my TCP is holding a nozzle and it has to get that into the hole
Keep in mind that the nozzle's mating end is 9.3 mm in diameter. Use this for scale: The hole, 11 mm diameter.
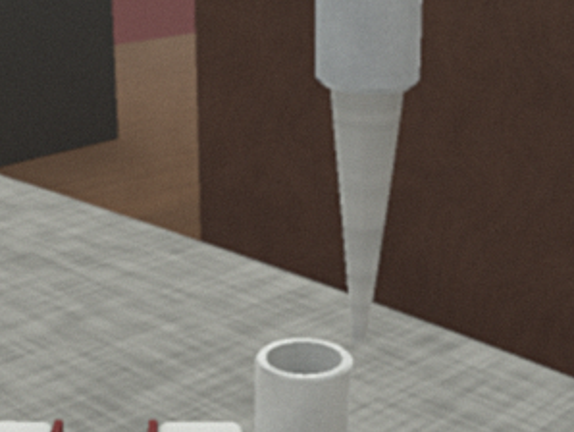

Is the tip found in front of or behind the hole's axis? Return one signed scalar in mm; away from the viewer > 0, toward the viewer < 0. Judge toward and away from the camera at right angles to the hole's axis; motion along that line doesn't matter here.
-1
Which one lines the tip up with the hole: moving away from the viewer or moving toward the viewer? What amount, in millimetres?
1 mm away
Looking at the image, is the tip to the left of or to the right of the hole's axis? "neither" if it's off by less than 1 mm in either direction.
right
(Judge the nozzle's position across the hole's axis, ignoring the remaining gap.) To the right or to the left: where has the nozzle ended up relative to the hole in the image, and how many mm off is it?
To the right, 8 mm
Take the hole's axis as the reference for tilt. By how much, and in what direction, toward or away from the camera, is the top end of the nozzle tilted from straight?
4.2° toward the camera
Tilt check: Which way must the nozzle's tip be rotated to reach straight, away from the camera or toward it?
The tip must be rotated 4.2° toward the camera.
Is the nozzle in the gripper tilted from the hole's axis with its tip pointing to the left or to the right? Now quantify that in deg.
0.3 degrees right
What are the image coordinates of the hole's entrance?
(304, 357)
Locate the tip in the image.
(358, 340)
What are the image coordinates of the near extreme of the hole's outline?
(302, 374)
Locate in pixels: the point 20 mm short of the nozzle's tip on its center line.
(364, 206)
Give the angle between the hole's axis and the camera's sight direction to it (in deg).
64.6
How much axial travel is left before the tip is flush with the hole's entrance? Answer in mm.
3 mm
